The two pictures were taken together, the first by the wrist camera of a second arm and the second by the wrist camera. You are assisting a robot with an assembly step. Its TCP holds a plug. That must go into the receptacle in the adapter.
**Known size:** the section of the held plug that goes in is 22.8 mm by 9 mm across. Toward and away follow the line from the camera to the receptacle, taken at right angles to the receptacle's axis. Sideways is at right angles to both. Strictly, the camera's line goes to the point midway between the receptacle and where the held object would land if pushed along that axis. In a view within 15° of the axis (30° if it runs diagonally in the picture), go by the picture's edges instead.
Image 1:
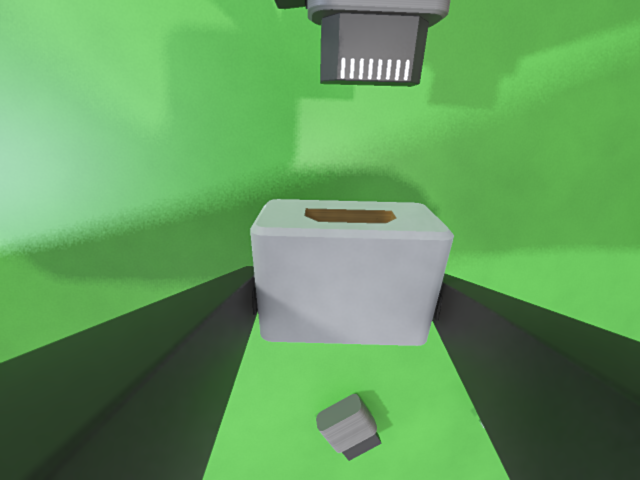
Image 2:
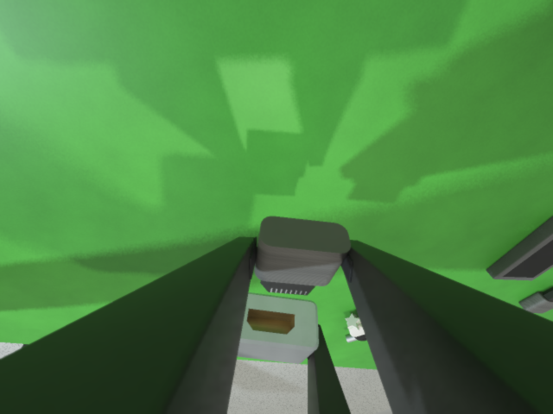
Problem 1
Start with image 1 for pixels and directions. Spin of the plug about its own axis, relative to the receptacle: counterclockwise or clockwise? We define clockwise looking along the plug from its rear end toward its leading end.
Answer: counterclockwise
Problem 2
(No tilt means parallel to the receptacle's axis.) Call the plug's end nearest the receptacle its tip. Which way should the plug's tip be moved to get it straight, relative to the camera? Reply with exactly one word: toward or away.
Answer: away
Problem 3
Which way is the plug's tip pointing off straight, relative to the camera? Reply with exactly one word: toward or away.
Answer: toward
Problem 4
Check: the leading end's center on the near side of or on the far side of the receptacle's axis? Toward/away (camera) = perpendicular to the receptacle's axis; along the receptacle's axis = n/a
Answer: far side
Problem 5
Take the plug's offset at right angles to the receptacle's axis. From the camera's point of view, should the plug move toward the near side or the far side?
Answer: Toward the near side.
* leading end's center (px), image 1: (369, 83)
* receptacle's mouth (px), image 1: (350, 215)
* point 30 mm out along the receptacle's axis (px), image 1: (360, 82)
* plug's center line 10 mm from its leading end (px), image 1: (374, 30)
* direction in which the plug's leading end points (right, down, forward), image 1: [-0.02, 0.91, 0.41]
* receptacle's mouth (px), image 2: (270, 321)
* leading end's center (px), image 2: (287, 283)
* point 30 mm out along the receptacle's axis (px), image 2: (279, 298)
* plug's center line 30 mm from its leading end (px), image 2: (302, 241)
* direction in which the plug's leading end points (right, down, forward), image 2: [-0.13, 0.69, 0.71]
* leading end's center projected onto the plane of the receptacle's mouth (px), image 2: (277, 309)
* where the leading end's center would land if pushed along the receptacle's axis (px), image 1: (358, 207)
